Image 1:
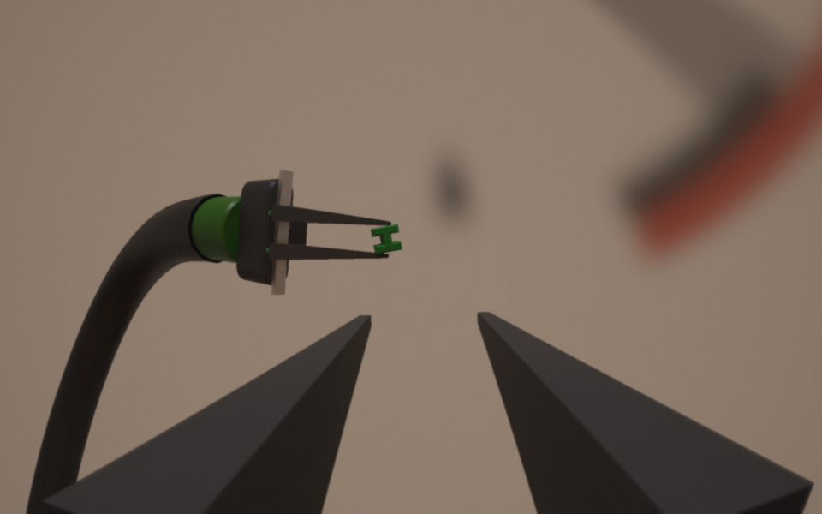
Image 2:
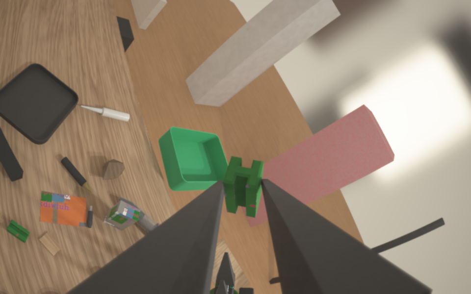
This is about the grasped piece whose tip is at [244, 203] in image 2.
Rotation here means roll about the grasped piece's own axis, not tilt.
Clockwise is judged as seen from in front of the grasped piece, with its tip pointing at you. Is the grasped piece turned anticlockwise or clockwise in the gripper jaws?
Anticlockwise
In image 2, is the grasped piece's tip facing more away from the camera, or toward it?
Away
